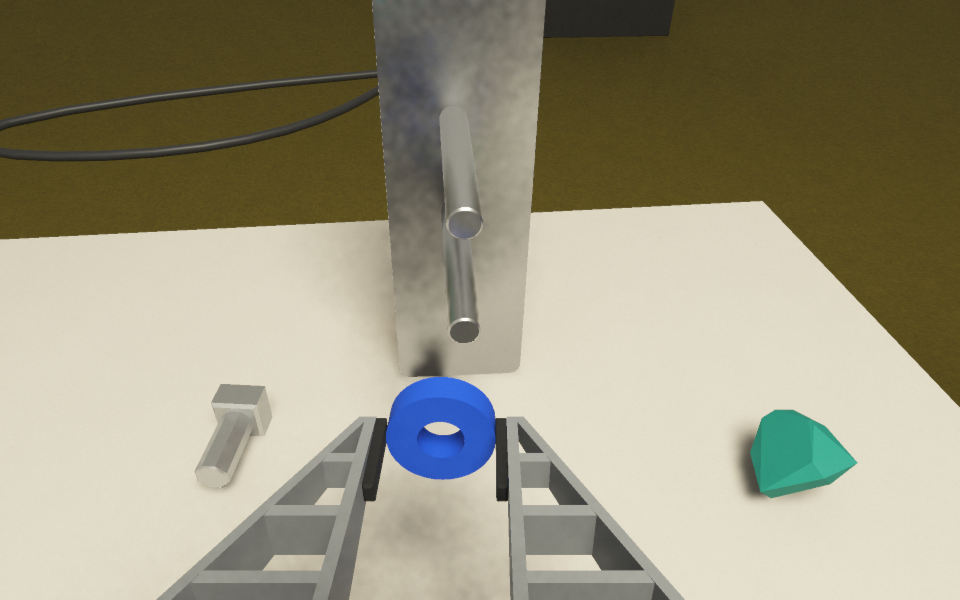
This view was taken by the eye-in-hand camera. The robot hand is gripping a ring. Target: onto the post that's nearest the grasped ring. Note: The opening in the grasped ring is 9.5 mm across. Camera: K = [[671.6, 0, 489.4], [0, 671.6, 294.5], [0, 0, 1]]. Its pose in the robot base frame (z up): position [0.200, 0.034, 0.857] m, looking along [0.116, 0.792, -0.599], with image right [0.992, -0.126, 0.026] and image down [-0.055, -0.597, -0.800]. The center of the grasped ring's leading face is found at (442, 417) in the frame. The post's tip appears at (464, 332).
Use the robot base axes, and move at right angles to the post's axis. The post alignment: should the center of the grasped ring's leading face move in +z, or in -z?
+z
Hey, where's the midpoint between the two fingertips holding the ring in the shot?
(441, 424)
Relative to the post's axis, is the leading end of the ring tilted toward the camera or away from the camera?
away
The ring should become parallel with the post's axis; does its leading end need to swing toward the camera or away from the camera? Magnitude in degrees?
6° toward
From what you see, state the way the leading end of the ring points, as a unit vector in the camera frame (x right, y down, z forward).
[0.00, -0.51, 0.86]
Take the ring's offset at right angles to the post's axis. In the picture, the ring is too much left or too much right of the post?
Too much left
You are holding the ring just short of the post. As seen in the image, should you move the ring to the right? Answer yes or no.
Yes
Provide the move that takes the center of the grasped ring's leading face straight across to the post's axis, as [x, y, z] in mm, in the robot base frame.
[5.7, -0.2, 3.7]
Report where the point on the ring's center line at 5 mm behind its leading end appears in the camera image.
(441, 434)
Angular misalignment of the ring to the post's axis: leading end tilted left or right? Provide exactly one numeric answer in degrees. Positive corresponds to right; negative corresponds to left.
5
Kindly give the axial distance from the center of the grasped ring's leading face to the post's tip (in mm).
22.8
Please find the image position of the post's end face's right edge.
(479, 331)
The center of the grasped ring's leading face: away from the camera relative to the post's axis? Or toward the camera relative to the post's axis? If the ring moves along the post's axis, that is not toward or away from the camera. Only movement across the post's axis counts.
away
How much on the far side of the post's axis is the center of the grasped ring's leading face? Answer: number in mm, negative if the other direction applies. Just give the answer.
3.5
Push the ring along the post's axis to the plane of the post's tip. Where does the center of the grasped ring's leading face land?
(440, 345)
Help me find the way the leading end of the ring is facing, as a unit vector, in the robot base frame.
[0.13, 0.99, -0.11]
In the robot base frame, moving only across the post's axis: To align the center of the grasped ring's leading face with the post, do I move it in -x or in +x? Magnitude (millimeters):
5.7 mm +x
